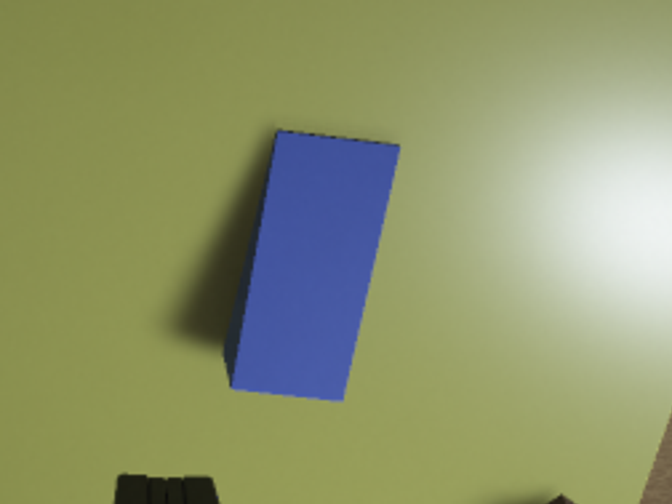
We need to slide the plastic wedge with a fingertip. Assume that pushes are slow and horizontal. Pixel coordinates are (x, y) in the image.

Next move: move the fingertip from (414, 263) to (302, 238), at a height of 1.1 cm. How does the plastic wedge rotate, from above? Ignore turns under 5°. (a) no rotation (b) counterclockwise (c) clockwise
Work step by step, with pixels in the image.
In the image, it goes mostly left.
The center of mass is at (299, 297).
The push's line passes above the center of mass.
Pushing left, above the center of mass, turns it counterclockwise.
Answer: b
